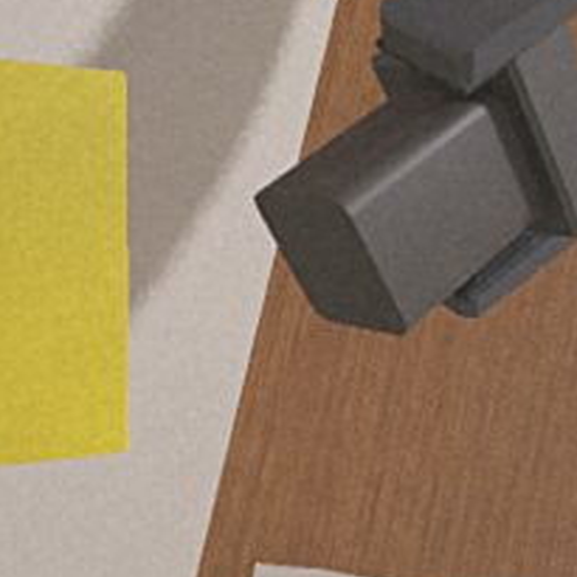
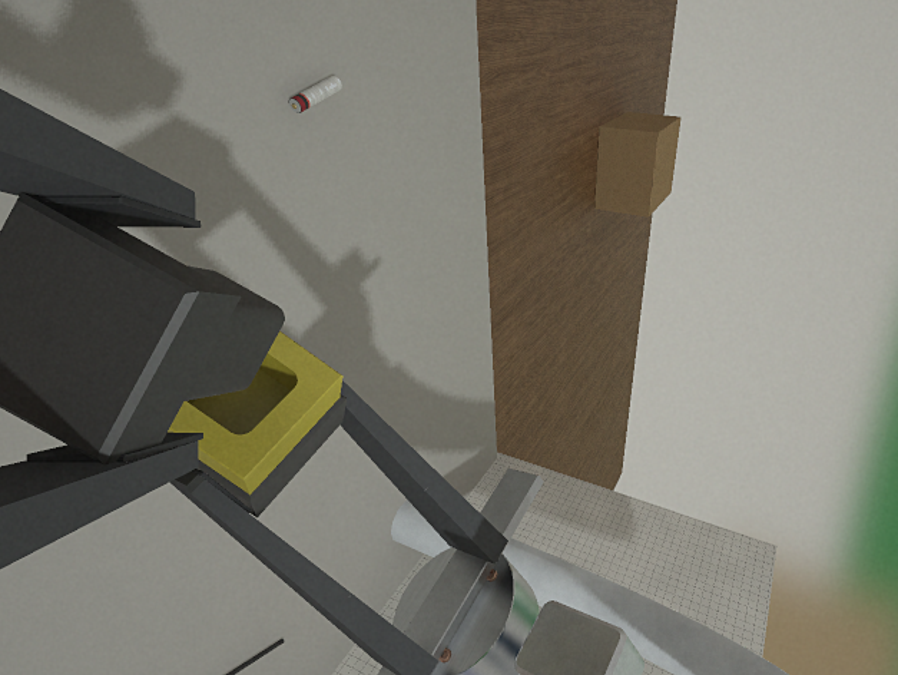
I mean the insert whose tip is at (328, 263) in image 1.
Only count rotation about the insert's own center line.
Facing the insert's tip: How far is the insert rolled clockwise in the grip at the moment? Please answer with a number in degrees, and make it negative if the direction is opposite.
-29
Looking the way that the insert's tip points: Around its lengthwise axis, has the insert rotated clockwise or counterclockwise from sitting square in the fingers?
clockwise
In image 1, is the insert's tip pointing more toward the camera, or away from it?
toward
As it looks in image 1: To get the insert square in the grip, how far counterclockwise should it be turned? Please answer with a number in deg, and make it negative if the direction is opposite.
-29
